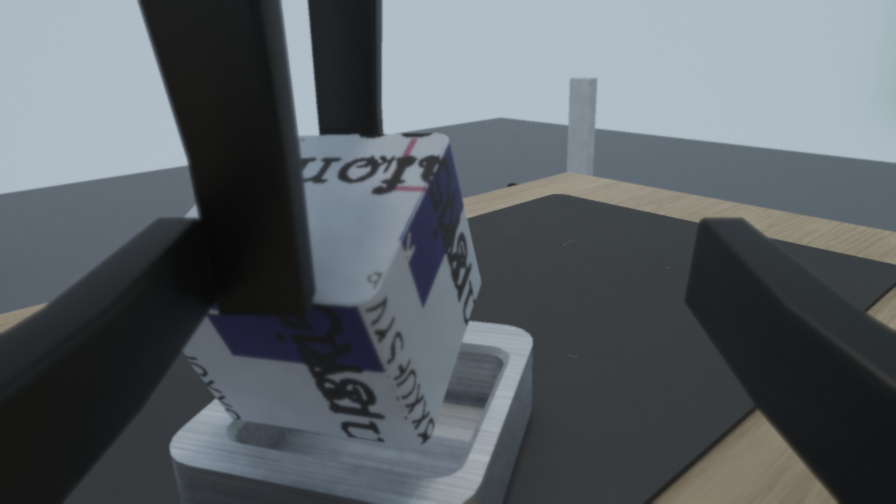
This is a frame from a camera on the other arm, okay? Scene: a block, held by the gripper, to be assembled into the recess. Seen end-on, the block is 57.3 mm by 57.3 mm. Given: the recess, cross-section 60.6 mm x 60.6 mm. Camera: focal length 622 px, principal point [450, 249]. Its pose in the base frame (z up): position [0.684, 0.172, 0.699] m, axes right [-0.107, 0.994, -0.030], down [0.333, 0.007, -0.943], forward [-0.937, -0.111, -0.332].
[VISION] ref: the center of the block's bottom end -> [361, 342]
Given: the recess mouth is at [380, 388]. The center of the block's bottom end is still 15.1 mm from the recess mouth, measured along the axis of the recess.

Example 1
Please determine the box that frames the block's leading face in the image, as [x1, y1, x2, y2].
[222, 265, 484, 450]

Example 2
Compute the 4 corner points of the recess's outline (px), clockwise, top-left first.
[225, 435], [334, 330], [507, 350], [451, 476]

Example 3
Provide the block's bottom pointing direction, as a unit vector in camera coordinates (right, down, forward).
[0.19, 0.74, 0.65]

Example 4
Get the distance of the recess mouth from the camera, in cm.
18.4 cm

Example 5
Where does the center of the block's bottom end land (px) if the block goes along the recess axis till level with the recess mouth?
[365, 389]

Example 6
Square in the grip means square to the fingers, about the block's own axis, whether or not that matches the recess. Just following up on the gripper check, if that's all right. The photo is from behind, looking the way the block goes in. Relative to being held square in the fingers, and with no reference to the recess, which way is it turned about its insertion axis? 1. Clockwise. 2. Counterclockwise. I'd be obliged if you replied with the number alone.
1

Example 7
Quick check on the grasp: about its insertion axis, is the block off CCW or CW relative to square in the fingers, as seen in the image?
CW

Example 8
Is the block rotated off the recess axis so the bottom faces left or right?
Right

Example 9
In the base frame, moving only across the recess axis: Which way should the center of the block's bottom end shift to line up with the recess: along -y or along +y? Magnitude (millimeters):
4.3 mm +y

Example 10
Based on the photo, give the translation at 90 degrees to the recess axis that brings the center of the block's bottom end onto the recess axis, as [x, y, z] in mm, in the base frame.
[-0.8, 4.3, 0.0]

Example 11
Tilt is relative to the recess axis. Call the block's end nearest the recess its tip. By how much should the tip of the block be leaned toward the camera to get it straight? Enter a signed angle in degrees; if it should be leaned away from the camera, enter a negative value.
20°

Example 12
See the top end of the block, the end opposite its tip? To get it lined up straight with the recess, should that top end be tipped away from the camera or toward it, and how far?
Away from the camera, 20 degrees.

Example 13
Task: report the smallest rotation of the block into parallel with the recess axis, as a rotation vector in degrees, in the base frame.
[-7, -23, 0]

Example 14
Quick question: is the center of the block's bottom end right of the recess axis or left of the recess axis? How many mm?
4.3 mm left

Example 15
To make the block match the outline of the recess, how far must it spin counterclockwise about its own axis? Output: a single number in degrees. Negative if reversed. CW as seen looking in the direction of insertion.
1
